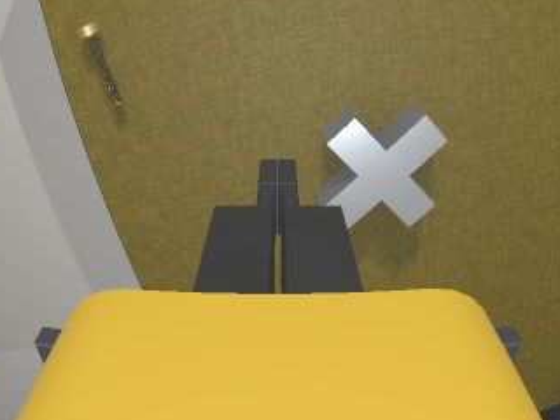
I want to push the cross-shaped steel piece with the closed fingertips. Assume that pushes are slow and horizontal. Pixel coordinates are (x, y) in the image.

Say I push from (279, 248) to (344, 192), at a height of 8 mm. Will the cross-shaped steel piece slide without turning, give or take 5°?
Yes.
